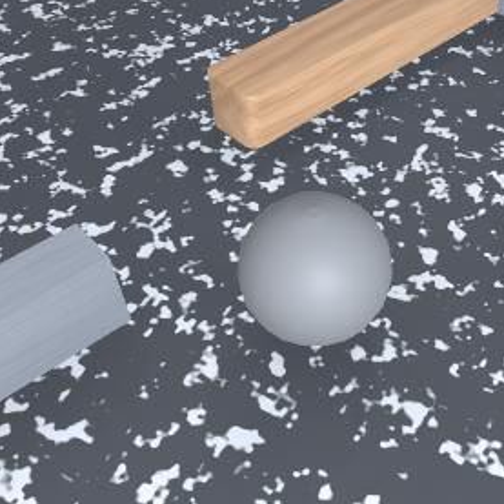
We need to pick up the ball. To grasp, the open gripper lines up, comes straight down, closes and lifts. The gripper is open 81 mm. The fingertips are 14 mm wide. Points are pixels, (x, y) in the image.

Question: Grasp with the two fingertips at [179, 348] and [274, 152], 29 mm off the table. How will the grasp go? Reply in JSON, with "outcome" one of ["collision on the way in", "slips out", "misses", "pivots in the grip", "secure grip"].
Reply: {"outcome": "slips out"}
